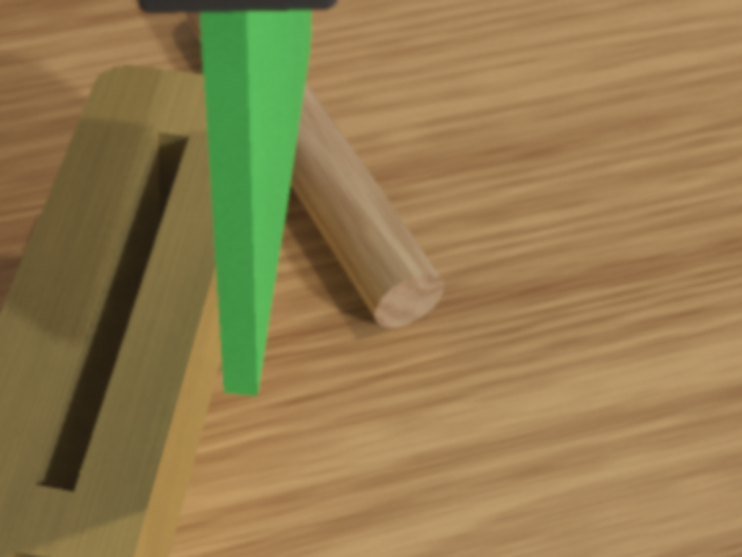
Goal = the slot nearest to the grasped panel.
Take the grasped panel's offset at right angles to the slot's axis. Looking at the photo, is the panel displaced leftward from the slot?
No

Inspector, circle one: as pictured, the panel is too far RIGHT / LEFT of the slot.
Right

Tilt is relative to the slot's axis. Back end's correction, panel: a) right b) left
a

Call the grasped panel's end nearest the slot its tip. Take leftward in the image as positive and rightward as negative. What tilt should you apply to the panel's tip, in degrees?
3°

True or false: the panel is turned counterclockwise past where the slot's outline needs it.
True

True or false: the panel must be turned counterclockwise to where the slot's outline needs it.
False

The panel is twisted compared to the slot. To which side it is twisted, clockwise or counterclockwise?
Counterclockwise

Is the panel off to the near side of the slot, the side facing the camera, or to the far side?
far

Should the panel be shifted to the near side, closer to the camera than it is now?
Yes

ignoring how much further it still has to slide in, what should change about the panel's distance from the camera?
make it closer
